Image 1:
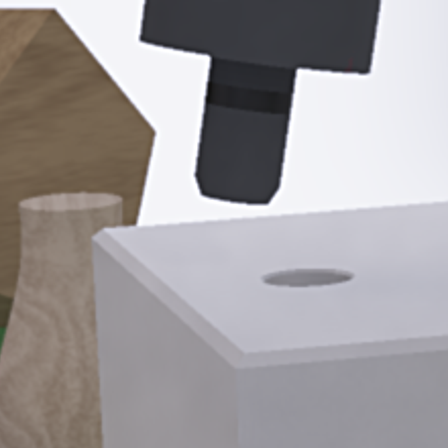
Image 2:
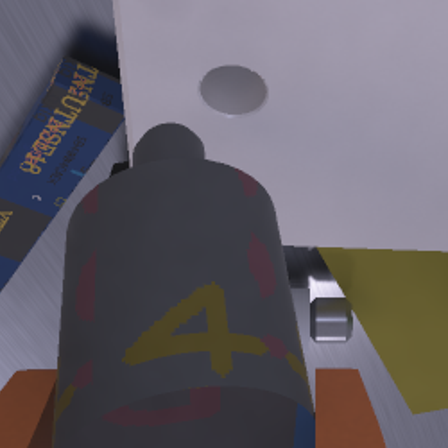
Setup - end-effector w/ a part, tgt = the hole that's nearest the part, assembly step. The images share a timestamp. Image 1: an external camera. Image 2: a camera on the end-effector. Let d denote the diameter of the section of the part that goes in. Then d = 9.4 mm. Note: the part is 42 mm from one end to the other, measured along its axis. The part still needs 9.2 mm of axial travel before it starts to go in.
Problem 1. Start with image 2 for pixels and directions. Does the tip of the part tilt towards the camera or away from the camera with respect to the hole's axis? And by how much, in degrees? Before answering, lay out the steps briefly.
If it were straight, the part would be seen about 47° from end-on
It's seen about 44° from end-on
Its back end leans 47 - 44 = 3° towards the camera, so its tip points away from the camera
So: Away, 3°
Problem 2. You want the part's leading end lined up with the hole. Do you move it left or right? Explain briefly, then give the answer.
Tip at (168, 143), hole at (233, 92)
Gap along the axis ≈ 9.2 mm
Pushed straight in, it lands at (177, 96)
Its miss has a component of 54.2 px left
Scale that way ≈ 6.98 px/mm
Offset = 54.2 / 6.98 = 7.8 mm
So: Right
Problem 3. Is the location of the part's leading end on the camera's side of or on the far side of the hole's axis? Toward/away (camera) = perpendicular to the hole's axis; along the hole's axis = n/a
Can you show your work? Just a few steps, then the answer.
Image 2: tip at (168, 143), hole at (233, 92)
Image 1: tip at (234, 200), hole at (307, 277)
Let g be the gap along the axis, d the offset away from image 2's camera, and s the offset to the right in image 2
s ≈ -7.8 mm
In image 2 it looks 7.7 mm out along the axis: 0.68 g + 0.74 d + 0.04 s = 7.7
In image 1 it looks 8.5 mm out along the axis: 0.98 g - 0.19 d + 0.02 s = 8.5
Solving: g = 9.3 mm, d = 2.3 mm
So: Far side
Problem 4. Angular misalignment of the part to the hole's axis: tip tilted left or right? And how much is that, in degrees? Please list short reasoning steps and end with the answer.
Tip at (168, 143)
30 mm back along its center line: (181, 343)
If it were straight, that would be at (126, 349)
The difference has a component of 52.9 px right
At about 9.59 px/mm, that's 52.9 / 9.59 = 5.5 mm
Its back end leans asin(5.5 / 30) = 11° that way, so its tip points left
So: Left, 11°
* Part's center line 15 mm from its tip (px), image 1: (254, 58)
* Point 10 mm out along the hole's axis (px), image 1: (304, 185)
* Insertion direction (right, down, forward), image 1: [0.04, 0.96, 0.29]
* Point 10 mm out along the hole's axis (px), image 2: (227, 142)
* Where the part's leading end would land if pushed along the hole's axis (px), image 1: (238, 285)
